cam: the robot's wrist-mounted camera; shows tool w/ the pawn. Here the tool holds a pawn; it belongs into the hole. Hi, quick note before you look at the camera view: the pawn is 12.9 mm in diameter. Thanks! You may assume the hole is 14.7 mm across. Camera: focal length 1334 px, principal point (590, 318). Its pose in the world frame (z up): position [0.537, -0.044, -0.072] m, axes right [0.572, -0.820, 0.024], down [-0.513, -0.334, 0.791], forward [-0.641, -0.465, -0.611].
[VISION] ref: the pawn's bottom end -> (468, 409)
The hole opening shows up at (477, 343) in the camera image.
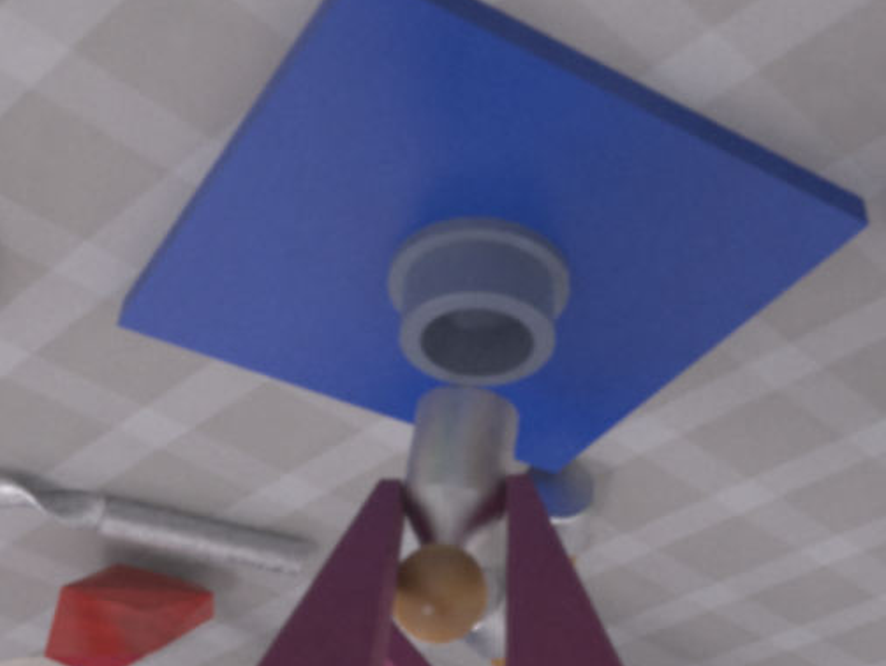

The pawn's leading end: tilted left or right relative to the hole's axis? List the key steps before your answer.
Leading end at (468, 409)
30 mm back along its center line: (432, 635)
If it were straight, that would be at (460, 628)
The difference has a component of 28.0 px left
At about 8.78 px/mm, that's 28.0 / 8.78 = 3.2 mm
Its rear end leans asin(3.2 / 30) = 6° that way, so its leading end points right
=> right
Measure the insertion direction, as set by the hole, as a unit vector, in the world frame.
[0.00, 0.00, -1.00]
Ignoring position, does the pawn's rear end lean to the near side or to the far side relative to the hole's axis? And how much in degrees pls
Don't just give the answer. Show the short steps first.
If it were straight, the pawn would be seen about 56° from end-on
It's seen about 61° from end-on
Its rear end leans 61 - 56 = 5° to the far side, so its leading end points to the near side
=> far side, 5°
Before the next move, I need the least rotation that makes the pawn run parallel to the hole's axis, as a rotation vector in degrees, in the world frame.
[3, 7, 0]
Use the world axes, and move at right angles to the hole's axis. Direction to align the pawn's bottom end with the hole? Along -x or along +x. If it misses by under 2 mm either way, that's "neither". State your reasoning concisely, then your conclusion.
Move right ≈ 0.8 mm, along [0.50, -0.87, 0.00]
Move to the far side ≈ -4.5 mm, along [-0.87, -0.50, 0.00]
x: 0.8 × 0.5 + -4.5 × -0.87 = 4.3 mm
=> +x
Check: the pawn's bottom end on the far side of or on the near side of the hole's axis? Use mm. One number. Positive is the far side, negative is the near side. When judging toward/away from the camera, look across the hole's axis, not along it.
4.5
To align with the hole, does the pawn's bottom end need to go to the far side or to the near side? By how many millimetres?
near side, 4.5 mm
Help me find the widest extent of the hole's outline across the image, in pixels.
115 px
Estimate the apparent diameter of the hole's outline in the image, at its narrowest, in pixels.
68 px
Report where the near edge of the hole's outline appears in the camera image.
(478, 308)
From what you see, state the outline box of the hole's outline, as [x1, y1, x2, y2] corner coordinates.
[419, 308, 534, 376]
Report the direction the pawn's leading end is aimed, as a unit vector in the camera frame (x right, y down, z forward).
[0.09, -0.83, 0.55]
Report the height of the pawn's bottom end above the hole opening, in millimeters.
7.1 mm
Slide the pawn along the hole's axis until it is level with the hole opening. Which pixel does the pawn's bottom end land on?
(470, 363)
